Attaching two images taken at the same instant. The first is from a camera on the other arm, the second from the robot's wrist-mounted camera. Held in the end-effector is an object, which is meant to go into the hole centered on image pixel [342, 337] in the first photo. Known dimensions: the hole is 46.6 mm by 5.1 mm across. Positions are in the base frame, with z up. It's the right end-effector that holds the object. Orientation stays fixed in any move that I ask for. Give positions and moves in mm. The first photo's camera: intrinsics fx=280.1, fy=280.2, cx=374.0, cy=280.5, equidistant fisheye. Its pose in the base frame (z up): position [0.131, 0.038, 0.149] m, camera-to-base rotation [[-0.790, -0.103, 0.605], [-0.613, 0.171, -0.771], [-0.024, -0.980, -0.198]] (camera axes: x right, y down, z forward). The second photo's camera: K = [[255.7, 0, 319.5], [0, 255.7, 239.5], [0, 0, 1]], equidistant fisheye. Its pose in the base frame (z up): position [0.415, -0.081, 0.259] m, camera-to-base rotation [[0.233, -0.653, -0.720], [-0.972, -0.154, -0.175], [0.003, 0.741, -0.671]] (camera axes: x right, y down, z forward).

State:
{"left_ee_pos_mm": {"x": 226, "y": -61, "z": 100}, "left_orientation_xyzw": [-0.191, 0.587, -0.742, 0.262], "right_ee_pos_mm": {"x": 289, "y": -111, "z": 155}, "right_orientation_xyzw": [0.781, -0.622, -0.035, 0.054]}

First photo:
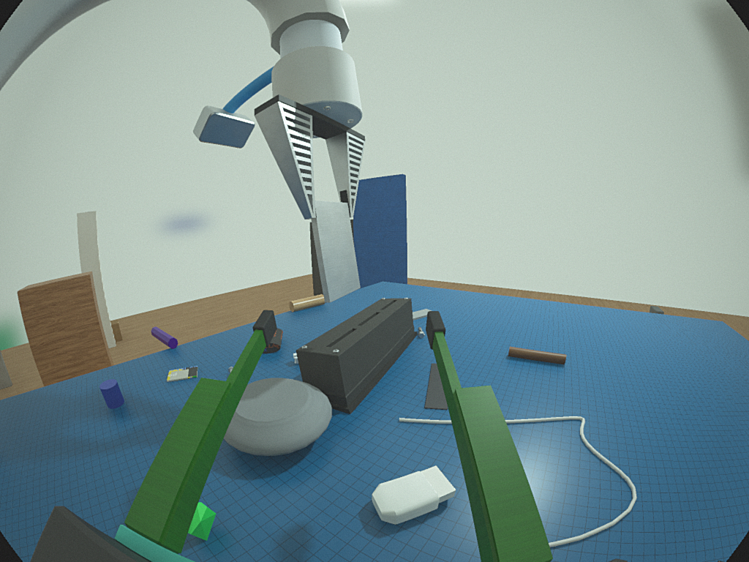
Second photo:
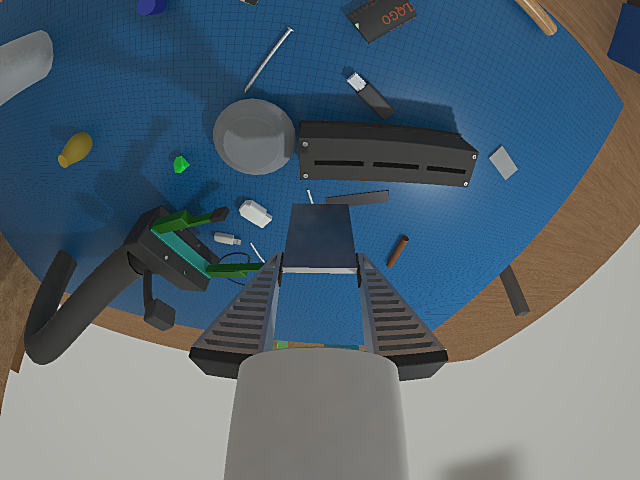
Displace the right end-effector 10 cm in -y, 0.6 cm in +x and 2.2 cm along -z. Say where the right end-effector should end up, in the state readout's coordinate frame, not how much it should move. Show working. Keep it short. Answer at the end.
Now at {"x": 289, "y": -111, "z": 155}
Move by {"x": 6, "y": -100, "z": -22}
x: 289 + 6 = 295
y: -111 - 100 = -211
z: 155 - 22 = 133
Answer: {"x": 295, "y": -211, "z": 133}
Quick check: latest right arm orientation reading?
[0.781, -0.622, -0.035, 0.054]
